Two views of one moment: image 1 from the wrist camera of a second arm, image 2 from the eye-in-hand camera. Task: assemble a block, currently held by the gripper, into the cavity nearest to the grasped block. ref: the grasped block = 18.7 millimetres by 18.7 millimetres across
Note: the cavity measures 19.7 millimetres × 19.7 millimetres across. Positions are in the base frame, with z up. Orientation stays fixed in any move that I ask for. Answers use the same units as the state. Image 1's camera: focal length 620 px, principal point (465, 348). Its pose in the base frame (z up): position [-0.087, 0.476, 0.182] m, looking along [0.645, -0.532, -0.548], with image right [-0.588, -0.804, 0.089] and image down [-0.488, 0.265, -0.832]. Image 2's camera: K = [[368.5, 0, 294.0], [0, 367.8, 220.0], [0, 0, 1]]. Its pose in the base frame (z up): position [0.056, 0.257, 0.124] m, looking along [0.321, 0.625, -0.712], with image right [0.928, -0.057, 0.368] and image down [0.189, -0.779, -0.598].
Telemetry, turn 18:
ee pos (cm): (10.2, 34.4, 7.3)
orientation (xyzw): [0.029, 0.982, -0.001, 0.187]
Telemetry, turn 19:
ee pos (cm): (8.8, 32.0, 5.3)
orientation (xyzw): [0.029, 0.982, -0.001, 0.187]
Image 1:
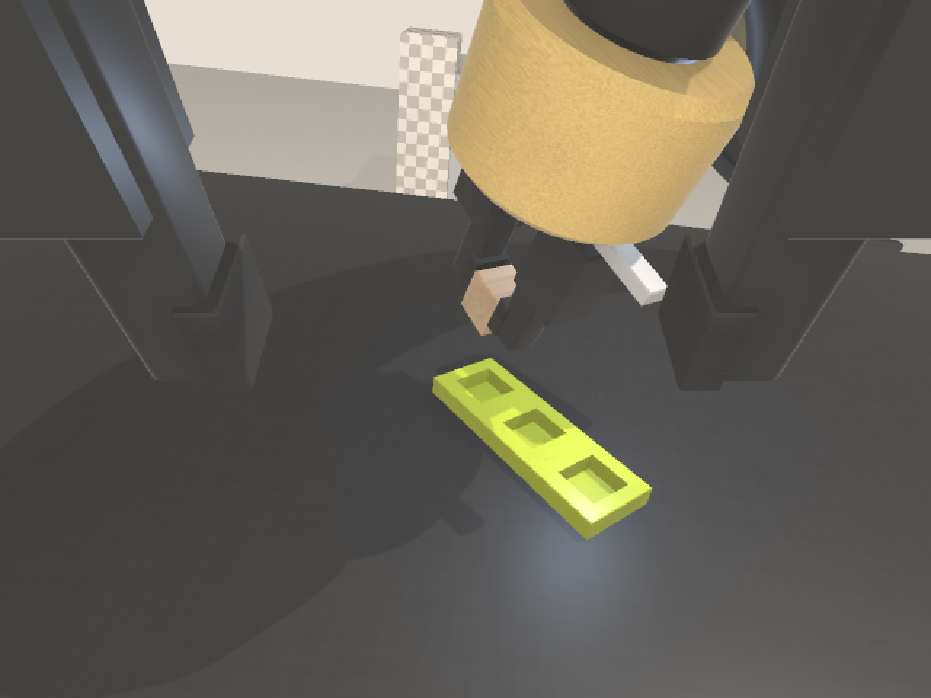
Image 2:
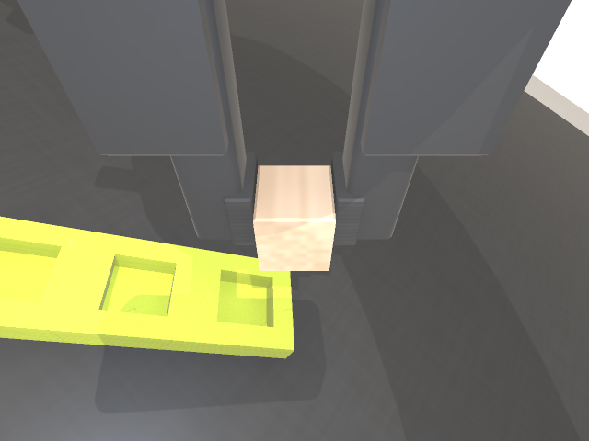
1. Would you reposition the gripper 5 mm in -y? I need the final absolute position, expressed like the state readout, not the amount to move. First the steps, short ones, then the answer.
Now at (8.8, 32.0, 5.3)
Move by (0.0, -0.5, 0.0)
x: 8.8 + 0.0 = 8.8
y: 32.0 - 0.5 = 31.5
z: 5.3 + 0.0 = 5.3
Final answer: (8.8, 31.5, 5.3)

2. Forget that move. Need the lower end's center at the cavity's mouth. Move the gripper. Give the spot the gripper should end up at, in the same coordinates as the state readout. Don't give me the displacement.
(8.4, 32.0, 1.8)
